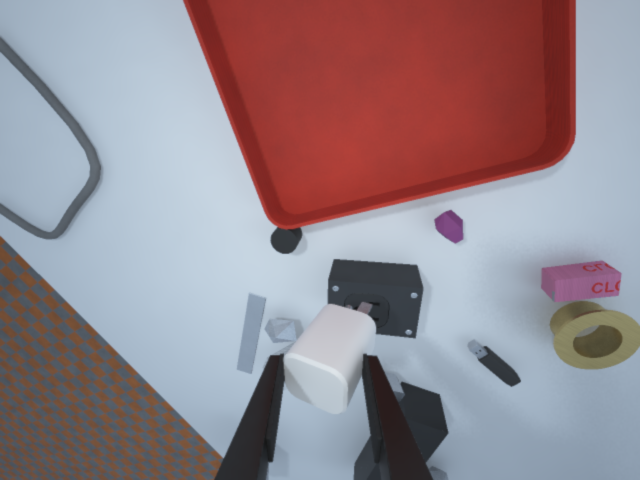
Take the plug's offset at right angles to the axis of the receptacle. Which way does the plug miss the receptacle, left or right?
left

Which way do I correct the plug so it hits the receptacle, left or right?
right

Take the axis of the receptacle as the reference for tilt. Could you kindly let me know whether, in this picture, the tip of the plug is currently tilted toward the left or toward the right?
The tip is tilted toward the right.

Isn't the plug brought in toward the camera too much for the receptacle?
Yes

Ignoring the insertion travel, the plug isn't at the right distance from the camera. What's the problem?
It's too close to the camera.

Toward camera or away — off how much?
17 mm toward the camera.
